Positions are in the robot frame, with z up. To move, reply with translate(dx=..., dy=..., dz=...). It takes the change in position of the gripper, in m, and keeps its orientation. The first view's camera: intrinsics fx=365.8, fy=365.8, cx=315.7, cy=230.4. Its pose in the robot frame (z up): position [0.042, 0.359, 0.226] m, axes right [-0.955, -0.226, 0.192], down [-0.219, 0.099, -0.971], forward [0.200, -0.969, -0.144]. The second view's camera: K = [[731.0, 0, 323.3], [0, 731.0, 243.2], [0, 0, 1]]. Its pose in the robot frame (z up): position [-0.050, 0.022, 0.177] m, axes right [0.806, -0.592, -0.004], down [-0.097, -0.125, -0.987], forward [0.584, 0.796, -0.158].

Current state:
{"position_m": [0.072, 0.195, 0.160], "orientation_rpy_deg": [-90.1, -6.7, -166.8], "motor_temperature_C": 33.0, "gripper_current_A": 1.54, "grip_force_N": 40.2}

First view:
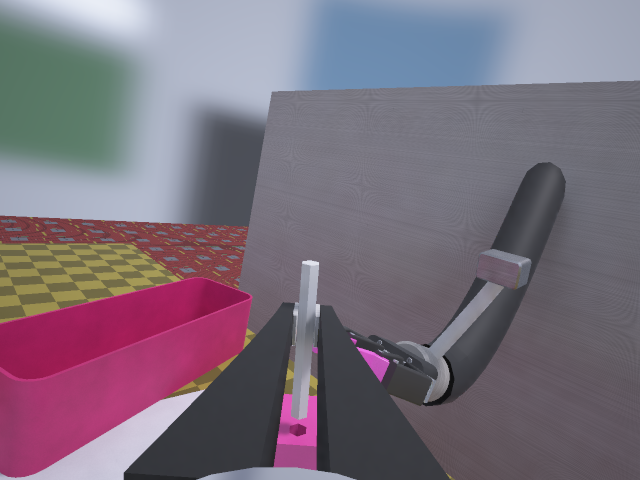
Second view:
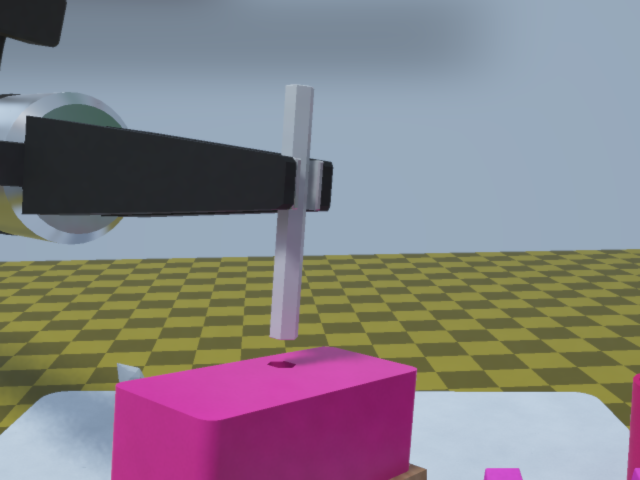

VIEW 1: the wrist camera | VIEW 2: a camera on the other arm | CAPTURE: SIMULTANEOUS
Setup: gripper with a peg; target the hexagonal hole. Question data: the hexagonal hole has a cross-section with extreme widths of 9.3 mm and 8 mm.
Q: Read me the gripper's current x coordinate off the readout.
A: 0.072 m
